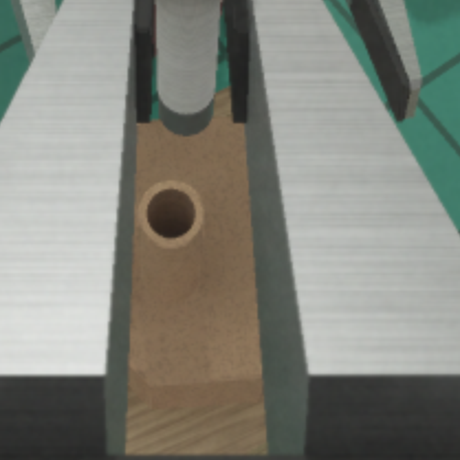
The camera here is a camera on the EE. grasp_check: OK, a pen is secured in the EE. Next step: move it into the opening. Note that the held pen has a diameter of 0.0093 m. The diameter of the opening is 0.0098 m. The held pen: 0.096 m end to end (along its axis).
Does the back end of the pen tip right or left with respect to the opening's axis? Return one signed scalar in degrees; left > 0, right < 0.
0

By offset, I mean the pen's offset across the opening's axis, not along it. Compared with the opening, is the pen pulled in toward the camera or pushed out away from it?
Pushed out

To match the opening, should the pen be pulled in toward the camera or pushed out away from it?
Pulled in

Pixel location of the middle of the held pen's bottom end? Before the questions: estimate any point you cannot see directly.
[185, 111]

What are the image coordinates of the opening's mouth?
[171, 213]

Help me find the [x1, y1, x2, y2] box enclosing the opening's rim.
[146, 188, 195, 238]

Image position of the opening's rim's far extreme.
[171, 188]

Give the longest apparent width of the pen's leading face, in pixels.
43

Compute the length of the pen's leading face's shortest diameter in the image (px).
41

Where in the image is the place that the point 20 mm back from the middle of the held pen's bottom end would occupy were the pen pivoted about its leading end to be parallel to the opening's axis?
[187, 56]

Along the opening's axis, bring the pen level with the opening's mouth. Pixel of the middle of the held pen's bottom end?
[183, 204]

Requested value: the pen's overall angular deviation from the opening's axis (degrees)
0
